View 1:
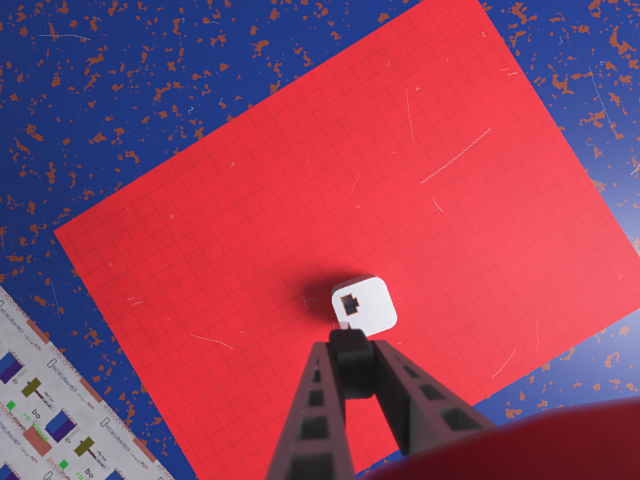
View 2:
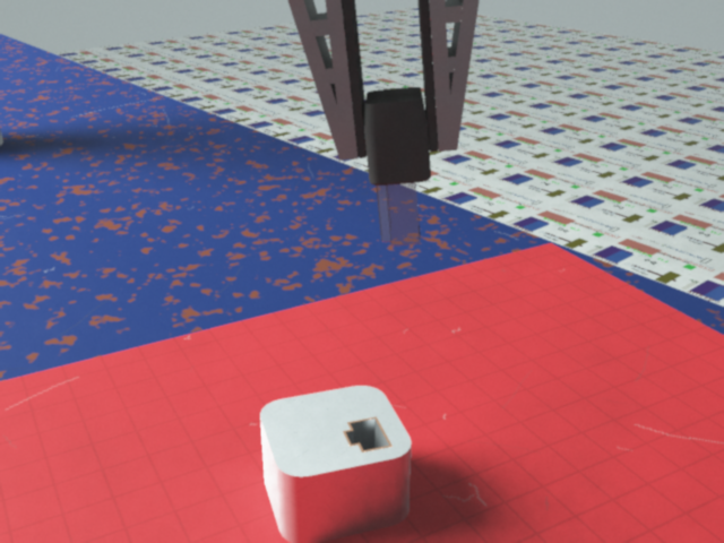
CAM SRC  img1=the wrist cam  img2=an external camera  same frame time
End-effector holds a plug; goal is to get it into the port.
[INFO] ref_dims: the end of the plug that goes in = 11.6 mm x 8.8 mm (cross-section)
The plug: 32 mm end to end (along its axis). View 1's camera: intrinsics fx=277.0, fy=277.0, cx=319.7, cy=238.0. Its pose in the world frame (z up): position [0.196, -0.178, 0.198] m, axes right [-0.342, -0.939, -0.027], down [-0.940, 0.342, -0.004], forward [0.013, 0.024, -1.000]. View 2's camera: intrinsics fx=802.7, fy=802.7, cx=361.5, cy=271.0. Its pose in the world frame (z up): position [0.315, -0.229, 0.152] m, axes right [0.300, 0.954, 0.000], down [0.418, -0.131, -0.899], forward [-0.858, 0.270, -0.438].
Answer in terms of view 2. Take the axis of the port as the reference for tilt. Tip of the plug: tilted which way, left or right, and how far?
6° to the right

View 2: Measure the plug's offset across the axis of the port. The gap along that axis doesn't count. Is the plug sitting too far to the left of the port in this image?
No

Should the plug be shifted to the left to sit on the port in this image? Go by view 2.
Yes

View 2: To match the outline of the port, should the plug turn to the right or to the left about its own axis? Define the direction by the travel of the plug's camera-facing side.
right

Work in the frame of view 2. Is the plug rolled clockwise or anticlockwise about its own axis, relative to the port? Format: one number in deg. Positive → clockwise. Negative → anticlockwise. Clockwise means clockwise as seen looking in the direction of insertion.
+20

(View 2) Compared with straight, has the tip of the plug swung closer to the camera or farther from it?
closer

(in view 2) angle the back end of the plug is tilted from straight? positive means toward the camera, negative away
-3°

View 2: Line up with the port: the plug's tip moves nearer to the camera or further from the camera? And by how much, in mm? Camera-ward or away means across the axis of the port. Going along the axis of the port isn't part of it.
further, 0.5 mm

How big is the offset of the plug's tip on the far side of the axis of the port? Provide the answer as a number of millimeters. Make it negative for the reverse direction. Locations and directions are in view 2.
-0.5
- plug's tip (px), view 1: (340, 334)
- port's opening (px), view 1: (349, 304)
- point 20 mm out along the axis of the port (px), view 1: (351, 313)
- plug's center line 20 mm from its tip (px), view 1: (348, 356)
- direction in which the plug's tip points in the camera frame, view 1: [-0.08, -0.05, 1.00]
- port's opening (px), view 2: (369, 434)
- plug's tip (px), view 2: (405, 236)
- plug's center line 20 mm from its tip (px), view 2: (398, 151)
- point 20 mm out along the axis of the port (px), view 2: (369, 369)
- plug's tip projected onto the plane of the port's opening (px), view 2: (400, 436)
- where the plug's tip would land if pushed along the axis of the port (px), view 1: (336, 304)

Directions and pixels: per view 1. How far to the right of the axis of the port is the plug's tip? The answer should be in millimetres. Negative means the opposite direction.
-8.1

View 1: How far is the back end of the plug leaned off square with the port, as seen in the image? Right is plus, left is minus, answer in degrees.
6°

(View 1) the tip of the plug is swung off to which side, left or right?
left
